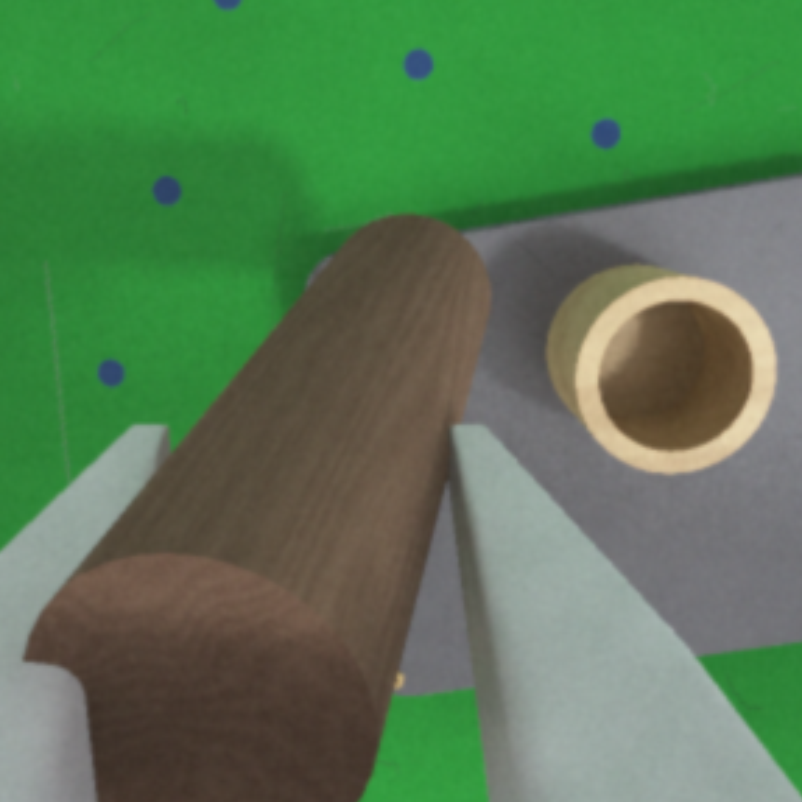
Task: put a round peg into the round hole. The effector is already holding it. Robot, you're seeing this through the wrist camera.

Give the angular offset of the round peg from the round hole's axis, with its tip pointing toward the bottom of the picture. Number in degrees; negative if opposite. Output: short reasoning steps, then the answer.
Tip at (407, 296)
50 mm back along its center line: (355, 400)
If it were straight, that would be at (418, 331)
The difference has a component of 71.2 px toward the bottom of the picture
At about 7.65 px/mm, that's 71.2 / 7.65 = 9.3 mm
Its rear end leans asin(9.3 / 50) = 11° that way, so its tip points toward the top of the picture
Answer: -11

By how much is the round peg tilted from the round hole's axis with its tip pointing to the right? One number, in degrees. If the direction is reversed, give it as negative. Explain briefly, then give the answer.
Tip at (407, 296)
50 mm back along its center line: (355, 400)
If it were straight, that would be at (418, 331)
The difference has a component of 62.3 px to the left
At about 7.72 px/mm, that's 62.3 / 7.72 = 8.1 mm
Its rear end leans asin(8.1 / 50) = 9° that way, so its tip points to the right
Answer: 9

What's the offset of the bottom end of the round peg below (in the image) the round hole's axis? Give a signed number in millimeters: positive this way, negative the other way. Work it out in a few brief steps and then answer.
Tip at (407, 296), round hole at (675, 377)
Gap along the axis ≈ 14.5 mm
Pushed straight in, it lands at (405, 289)
Its miss has a component of 86.6 px toward the top of the picture
Scale that way ≈ 5.39 px/mm
Offset = 86.6 / 5.39 = 16.1 mm
Answer: -16.1

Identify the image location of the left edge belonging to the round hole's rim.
(598, 376)

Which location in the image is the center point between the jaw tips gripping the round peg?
(309, 447)

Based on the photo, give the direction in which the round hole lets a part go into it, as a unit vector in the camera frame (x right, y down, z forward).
[0.03, -0.22, 0.97]

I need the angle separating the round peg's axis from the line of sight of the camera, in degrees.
18
